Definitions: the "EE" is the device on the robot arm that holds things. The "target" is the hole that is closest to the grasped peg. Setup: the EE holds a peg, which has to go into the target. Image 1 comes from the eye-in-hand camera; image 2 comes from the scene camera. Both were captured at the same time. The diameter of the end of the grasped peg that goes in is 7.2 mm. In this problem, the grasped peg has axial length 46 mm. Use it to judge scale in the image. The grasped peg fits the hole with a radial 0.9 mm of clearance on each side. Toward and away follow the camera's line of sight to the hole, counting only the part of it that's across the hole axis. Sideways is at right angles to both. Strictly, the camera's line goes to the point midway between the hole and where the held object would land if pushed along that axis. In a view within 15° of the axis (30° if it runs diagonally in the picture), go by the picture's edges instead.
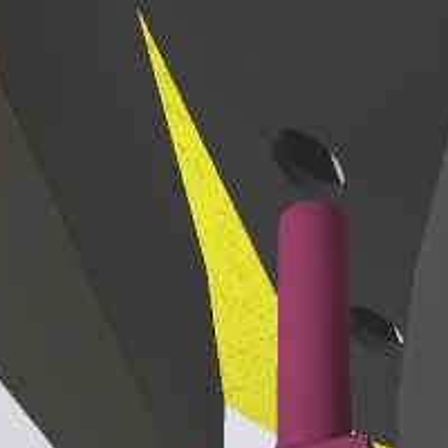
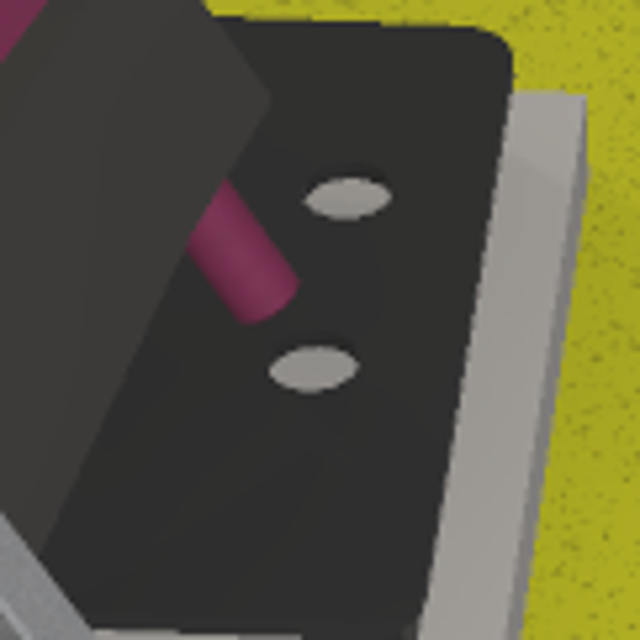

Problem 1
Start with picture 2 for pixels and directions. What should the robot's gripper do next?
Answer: Swing the peg's tail end 28.6° right and 12.1° to the near side, pivoting on its tip. Shift the peg 4 mm right and 2 mm to the near side. Then guide it straight in.
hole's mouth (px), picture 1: (307, 164)
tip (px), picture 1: (313, 222)
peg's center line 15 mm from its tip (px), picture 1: (313, 342)
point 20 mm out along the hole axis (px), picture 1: (207, 306)
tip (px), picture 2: (269, 301)
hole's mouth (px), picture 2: (312, 360)
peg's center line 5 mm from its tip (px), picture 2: (241, 263)
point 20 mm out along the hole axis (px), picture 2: (302, 200)
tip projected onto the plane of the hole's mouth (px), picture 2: (272, 349)
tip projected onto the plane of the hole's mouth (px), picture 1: (342, 181)
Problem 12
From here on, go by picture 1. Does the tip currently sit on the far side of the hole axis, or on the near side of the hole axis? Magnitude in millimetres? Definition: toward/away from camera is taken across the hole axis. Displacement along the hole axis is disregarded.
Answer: 2 mm to the near side
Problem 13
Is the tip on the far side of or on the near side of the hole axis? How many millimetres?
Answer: 2 mm to the near side
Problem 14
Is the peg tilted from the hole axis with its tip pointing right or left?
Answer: left
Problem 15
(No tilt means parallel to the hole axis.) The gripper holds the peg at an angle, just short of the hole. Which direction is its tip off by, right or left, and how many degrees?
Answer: Left, 25.9 degrees
